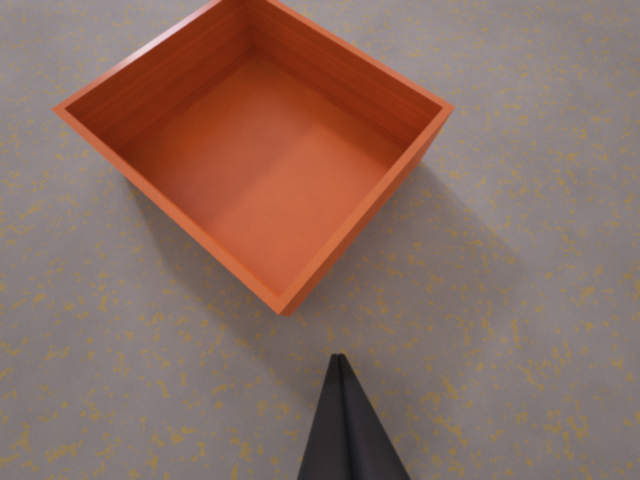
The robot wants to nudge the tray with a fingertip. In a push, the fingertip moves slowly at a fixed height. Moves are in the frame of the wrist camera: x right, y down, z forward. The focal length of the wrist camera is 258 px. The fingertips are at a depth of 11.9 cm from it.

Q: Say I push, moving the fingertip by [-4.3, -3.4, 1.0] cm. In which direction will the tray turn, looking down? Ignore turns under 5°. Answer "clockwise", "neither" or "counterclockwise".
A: clockwise
